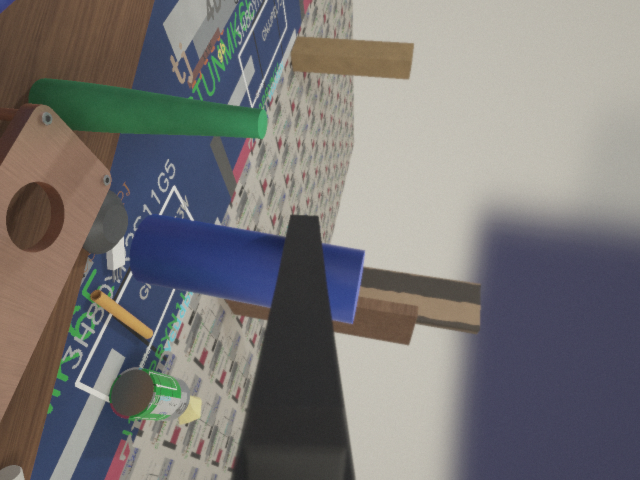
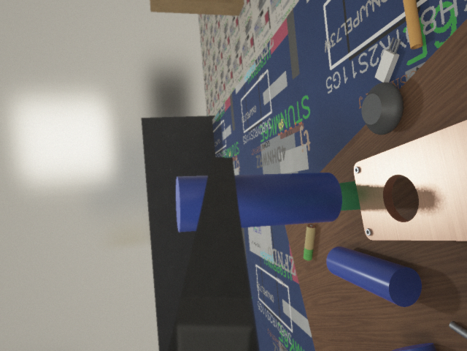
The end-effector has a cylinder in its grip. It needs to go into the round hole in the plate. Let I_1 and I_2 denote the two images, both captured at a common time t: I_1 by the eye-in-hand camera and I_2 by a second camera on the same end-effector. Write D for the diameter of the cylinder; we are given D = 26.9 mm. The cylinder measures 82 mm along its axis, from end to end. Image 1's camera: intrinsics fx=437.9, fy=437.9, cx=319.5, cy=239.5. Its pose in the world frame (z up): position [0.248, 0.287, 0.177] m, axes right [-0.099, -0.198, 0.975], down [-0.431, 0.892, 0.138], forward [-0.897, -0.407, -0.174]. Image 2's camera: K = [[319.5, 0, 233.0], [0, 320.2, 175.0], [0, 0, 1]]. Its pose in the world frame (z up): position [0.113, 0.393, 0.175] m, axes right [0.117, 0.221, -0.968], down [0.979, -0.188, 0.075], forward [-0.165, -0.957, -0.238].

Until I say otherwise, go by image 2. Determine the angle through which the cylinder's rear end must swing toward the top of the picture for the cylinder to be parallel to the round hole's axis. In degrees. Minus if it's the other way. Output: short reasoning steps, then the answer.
Tip at (328, 197)
50 mm back along its center line: (240, 201)
If it were straight, that would be at (240, 205)
The difference has a component of 4.7 px toward the top of the picture
At about 1.96 px/mm, that's 4.7 / 1.96 = 2.4 mm
Its rear end leans asin(2.4 / 50) = 3° that way, so its tip points toward the bottom of the picture
Answer: -3
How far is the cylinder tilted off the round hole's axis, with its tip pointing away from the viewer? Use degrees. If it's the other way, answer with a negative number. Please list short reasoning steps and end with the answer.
If it were straight, the cylinder would be seen about 60° from end-on
It's seen about 60° from end-on
Its rear end leans 60 - 60 = 0°
Answer: 0
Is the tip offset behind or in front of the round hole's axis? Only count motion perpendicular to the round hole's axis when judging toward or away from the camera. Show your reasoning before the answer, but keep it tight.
Image 2: tip at (328, 197), round hole at (399, 198)
Image 1: tip at (149, 248), round hole at (37, 217)
Let g be the gap along the axis, d the offset away from image 2's camera, and s the offset downward in image 2
s ≈ -5.0 mm
In image 2 it looks 34.5 mm out along the axis: 0.76 g + 0.65 d + 0.01 s = 34.5
In image 1 it looks 5.5 mm across the axis (down is positive): -0.91 d - 0.42 s = 5.5
Solving: g = 48.7 mm, d = -3.7 mm
Answer: in front
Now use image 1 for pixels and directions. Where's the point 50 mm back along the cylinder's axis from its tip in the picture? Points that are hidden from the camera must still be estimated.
(274, 271)
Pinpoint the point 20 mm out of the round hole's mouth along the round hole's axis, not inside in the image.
(81, 223)
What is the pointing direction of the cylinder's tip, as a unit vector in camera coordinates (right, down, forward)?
[-0.98, -0.17, 0.14]
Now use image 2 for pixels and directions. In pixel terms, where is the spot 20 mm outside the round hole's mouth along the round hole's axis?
(370, 201)
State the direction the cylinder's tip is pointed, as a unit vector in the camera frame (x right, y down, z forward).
[0.97, -0.03, 0.24]
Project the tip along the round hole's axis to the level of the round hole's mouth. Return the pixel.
(402, 189)
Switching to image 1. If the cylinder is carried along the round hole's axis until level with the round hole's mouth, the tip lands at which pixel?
(41, 231)
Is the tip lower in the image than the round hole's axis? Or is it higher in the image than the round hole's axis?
lower
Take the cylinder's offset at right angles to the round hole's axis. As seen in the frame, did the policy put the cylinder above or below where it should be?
Below
